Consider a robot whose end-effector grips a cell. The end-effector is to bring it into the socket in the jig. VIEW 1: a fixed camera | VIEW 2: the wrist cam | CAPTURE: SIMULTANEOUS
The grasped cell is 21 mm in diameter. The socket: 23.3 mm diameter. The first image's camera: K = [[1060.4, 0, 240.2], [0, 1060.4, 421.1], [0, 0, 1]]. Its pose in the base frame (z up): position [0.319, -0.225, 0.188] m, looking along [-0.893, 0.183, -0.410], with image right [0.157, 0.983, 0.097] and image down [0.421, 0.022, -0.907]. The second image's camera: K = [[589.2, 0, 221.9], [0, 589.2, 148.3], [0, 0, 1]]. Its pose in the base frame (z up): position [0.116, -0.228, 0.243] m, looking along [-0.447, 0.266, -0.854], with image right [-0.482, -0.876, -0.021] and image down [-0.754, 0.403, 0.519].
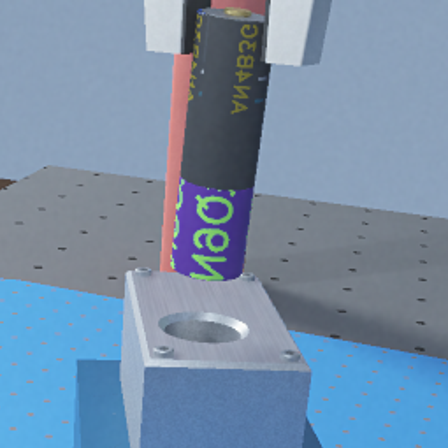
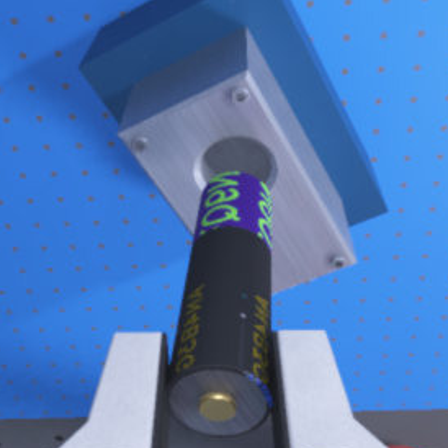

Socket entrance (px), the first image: (203,326)
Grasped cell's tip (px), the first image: (206,268)
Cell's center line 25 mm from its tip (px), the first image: (216,184)
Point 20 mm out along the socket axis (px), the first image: (209,262)
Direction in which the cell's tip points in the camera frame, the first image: [-0.13, 0.88, 0.46]
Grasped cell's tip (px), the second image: (235,201)
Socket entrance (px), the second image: (235,171)
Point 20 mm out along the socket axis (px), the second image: (235,208)
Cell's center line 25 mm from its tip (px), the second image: (231,255)
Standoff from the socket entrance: 18.2 mm
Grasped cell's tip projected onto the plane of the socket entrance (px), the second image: (236,167)
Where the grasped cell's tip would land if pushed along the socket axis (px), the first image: (201,328)
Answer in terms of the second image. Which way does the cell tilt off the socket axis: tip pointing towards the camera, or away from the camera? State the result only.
Away
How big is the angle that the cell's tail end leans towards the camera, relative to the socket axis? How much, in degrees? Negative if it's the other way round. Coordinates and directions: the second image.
2
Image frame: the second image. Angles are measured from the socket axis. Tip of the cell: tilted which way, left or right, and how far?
3° to the right
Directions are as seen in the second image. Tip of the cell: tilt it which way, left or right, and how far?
3° to the left
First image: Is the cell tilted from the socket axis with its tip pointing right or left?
Left
